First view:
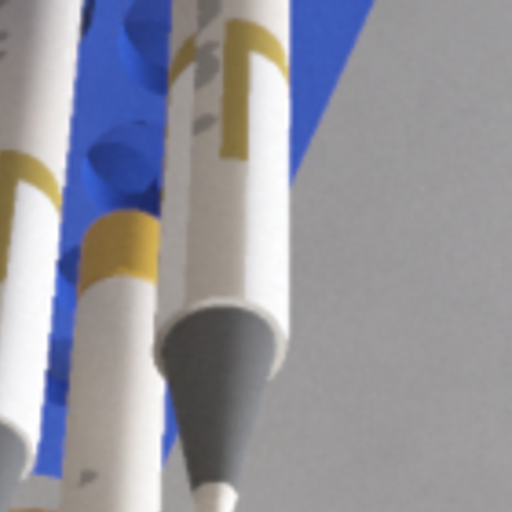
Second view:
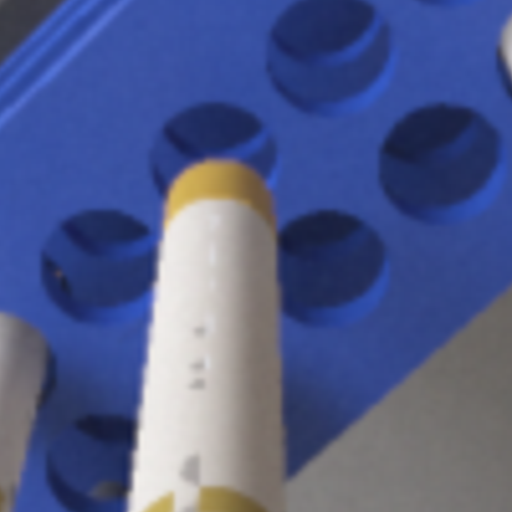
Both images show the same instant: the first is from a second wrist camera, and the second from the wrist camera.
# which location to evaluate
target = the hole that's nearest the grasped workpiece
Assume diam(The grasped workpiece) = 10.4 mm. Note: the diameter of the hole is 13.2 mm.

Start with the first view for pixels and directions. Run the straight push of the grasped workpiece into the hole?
Yes. It's lined up and straight, so slide it straight in.
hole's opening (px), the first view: [137, 172]
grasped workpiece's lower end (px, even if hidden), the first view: [125, 242]
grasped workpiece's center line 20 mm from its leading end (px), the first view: [117, 373]
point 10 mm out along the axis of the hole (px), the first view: [133, 232]
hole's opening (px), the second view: [214, 163]
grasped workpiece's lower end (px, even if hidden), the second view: [220, 207]
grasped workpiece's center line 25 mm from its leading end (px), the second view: [216, 317]
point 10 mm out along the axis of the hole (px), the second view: [213, 198]
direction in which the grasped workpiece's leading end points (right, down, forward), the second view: [0.02, -0.26, 0.97]
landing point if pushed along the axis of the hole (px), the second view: [221, 166]
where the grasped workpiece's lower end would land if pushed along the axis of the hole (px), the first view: [130, 173]

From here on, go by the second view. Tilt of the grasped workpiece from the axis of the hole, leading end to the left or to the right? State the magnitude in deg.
0.3 deg right
